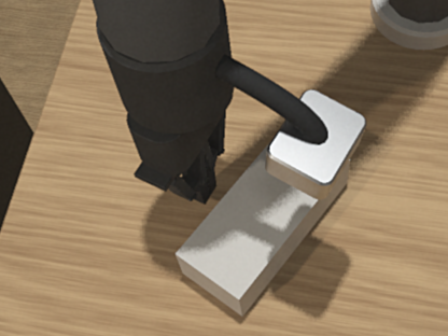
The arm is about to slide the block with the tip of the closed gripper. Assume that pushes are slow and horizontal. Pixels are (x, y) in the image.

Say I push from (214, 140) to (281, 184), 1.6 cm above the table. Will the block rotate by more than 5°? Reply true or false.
true
